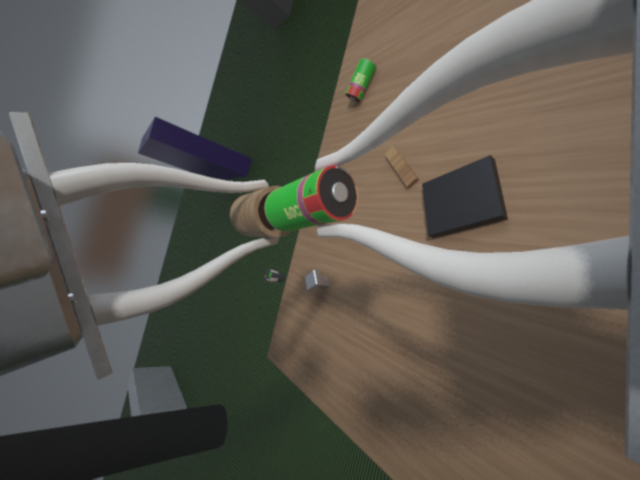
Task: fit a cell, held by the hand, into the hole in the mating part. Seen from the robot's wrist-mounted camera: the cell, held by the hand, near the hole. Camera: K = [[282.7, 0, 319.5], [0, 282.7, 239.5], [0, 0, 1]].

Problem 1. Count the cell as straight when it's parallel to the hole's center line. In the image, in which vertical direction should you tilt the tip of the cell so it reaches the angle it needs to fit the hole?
Up

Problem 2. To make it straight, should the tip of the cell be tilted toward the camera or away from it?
The tip should be tilted 5° away from the camera.

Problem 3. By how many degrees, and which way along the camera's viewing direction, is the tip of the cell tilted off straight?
5° toward the camera

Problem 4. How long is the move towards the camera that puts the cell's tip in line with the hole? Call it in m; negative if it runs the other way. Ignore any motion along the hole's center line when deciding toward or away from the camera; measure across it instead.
-0.0036

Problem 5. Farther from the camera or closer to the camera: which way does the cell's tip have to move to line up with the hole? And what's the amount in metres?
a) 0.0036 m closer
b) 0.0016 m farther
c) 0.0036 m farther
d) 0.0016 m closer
c

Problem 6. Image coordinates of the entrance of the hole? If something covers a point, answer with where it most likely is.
[277, 211]

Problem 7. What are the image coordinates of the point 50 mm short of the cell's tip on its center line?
[339, 192]

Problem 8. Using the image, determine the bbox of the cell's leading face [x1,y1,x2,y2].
[264, 189, 301, 231]

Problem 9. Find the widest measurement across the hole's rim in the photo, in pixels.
41 px

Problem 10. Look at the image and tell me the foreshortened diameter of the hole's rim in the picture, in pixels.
37 px

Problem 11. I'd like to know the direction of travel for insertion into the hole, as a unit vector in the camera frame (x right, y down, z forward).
[-0.56, -0.02, 0.83]

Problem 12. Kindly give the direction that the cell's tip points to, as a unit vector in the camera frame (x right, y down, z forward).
[-0.61, 0.08, 0.78]

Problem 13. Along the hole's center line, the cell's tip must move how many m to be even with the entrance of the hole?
0.0160 m

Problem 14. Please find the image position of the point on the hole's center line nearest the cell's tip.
[289, 209]

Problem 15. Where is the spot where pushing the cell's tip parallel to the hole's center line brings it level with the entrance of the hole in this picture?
[272, 212]

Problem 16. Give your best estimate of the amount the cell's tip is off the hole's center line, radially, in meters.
0.0036 m
